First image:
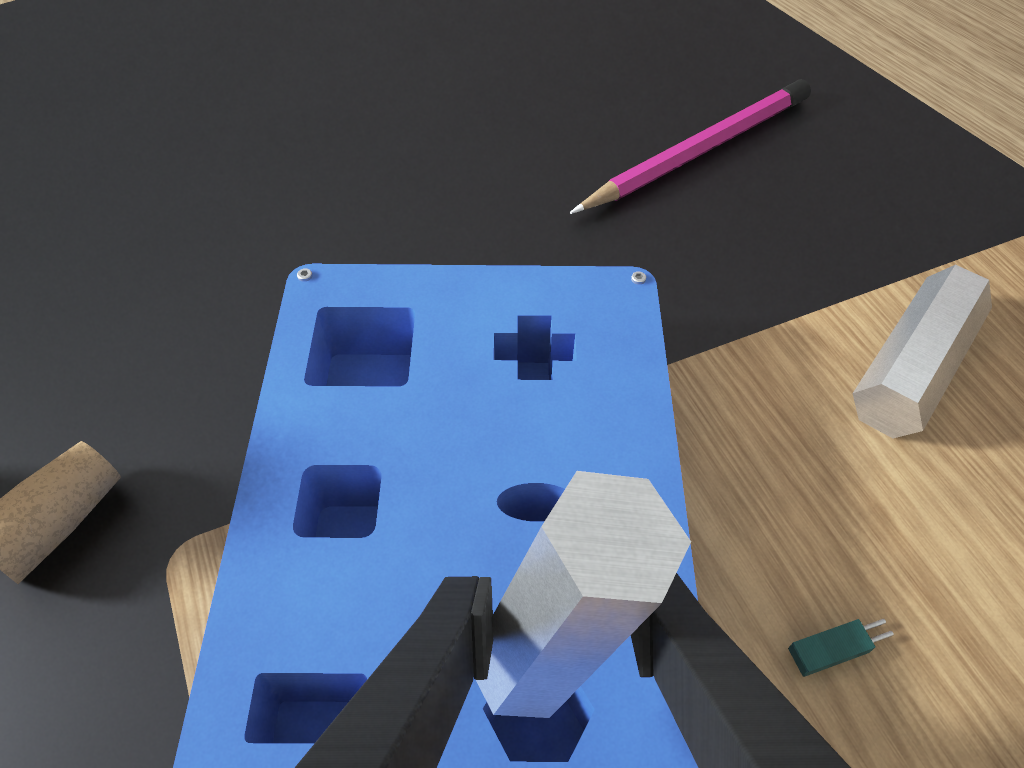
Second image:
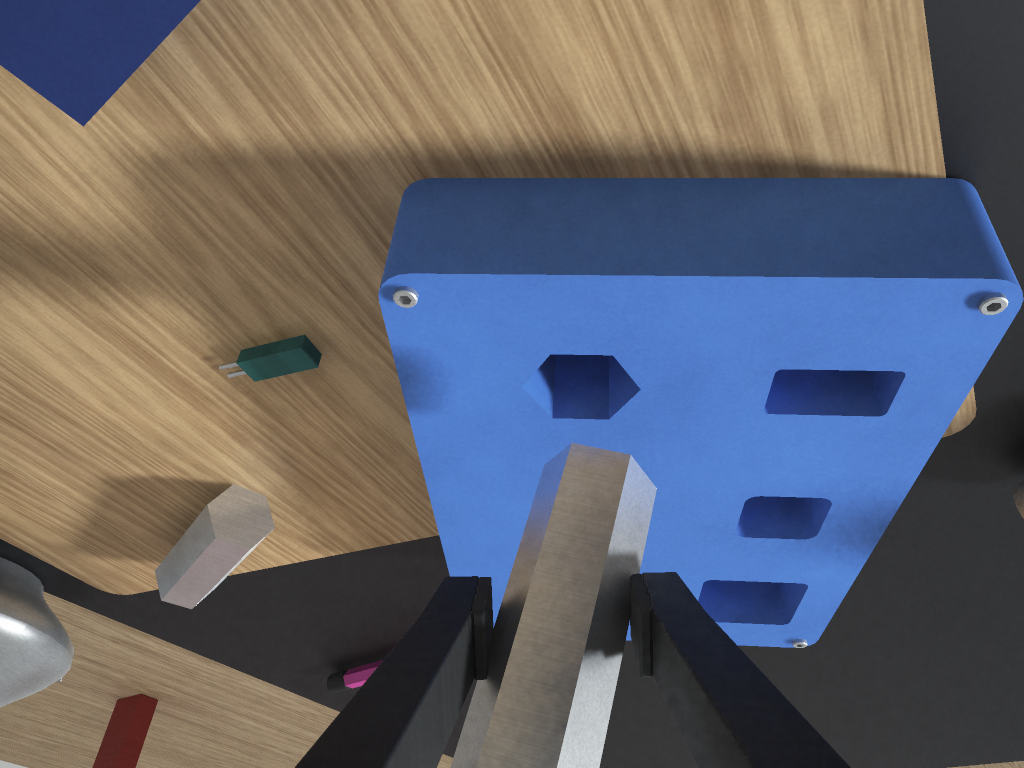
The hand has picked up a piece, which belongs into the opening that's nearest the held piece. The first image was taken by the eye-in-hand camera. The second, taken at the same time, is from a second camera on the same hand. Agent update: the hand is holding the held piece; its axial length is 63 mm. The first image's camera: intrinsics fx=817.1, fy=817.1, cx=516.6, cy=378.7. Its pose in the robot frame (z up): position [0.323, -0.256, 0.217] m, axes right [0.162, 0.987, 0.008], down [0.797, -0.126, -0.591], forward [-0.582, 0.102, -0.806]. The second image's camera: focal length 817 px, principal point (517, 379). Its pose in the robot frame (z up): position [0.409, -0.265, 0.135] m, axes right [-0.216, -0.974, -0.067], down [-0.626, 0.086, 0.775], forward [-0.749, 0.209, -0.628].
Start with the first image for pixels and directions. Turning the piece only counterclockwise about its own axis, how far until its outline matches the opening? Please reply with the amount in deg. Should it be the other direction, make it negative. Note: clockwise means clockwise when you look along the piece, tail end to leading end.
0

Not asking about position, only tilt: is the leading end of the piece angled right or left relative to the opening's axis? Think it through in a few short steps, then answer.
Leading end at (521, 666)
50 mm back along its center line: (592, 568)
If it were straight, that would be at (525, 566)
The difference has a component of 67.3 px right
At about 6.42 px/mm, that's 67.3 / 6.42 = 10.5 mm
Its tail end leans asin(10.5 / 50) = 12° that way, so its leading end points left
So: left

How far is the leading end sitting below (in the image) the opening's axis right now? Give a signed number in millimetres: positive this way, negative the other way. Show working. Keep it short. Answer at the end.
Leading end at (521, 666), opening at (538, 709)
Gap along the axis ≈ 19.4 mm
Pushed straight in, it lands at (520, 692)
Its miss has a component of 16.3 px toward the top of the picture
Scale that way ≈ 4.67 px/mm
Offset = 16.3 / 4.67 = 3.5 mm
So: -3.5
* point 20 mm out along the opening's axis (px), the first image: (541, 682)
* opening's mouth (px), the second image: (581, 388)
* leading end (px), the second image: (599, 476)
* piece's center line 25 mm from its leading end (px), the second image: (569, 591)
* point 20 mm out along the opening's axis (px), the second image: (579, 469)
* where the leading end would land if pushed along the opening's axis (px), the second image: (600, 399)

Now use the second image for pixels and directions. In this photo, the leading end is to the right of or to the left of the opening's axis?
right
